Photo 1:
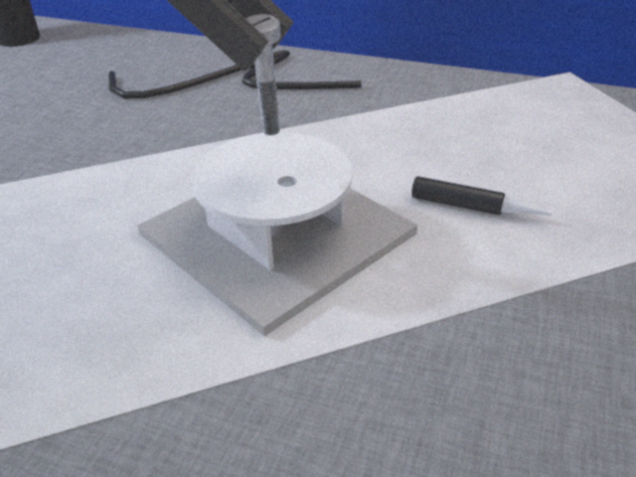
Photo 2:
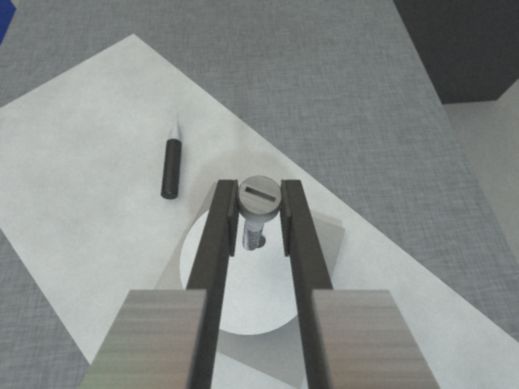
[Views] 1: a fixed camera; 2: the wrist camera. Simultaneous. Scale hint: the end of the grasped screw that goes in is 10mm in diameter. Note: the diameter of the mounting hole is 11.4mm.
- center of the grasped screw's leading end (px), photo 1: [271, 131]
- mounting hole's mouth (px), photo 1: [287, 181]
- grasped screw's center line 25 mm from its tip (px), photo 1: [267, 91]
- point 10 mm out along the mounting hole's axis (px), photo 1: [286, 166]
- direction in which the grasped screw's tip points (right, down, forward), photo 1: [0.04, 0.72, 0.69]
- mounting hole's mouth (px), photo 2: [257, 240]
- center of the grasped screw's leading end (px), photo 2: [250, 243]
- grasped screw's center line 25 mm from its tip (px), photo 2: [253, 228]
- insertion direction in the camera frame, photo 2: [0.00, 0.44, 0.90]
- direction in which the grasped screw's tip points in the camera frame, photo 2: [-0.09, 0.46, 0.89]
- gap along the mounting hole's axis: 27.9 mm
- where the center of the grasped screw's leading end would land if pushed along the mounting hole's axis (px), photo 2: [251, 255]
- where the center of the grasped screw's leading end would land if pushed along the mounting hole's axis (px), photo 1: [274, 173]
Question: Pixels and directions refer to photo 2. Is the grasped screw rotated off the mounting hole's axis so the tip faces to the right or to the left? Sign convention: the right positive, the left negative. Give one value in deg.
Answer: -5
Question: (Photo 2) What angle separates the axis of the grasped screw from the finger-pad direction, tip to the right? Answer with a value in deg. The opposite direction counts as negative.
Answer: -5
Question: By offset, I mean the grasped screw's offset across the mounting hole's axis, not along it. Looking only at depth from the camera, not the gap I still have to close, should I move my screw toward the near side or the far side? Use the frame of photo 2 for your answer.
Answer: Toward the far side.
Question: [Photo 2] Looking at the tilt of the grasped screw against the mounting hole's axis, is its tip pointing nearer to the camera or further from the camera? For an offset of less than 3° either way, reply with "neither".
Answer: neither
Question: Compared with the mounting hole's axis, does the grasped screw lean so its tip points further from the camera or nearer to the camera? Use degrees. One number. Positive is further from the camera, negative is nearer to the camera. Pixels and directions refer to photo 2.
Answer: -1
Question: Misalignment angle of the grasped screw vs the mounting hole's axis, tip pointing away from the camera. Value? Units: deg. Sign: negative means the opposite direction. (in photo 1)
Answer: 5
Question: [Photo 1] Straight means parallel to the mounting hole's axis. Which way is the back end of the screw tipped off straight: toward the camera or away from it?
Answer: The back end is tipped toward the camera.
